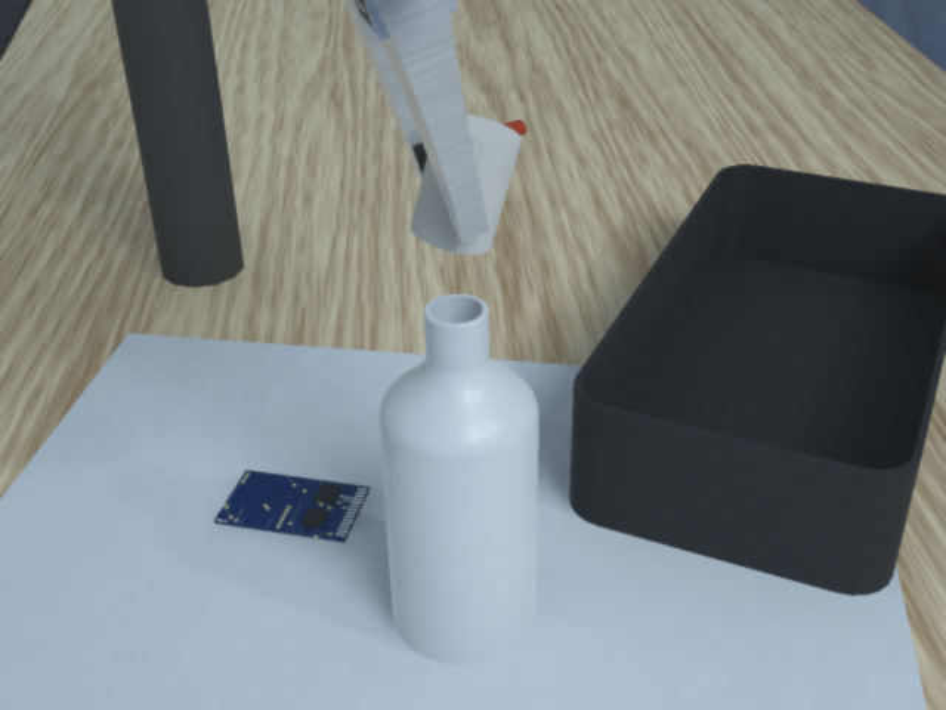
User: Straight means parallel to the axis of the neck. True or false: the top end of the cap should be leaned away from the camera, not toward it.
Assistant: False

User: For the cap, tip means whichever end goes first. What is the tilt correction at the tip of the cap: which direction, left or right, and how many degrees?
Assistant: Right, 16°

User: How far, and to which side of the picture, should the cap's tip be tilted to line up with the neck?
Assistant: 16° to the right

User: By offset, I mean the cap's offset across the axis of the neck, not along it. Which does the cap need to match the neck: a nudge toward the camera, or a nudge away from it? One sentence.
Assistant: It needs a nudge toward the camera.

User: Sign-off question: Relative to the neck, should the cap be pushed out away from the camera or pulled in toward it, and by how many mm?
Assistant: In toward the camera, 6.1 mm

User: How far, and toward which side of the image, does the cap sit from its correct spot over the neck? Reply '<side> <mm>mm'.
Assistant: left 1.0mm

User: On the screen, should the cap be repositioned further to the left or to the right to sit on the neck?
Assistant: It should be repositioned further to the right.
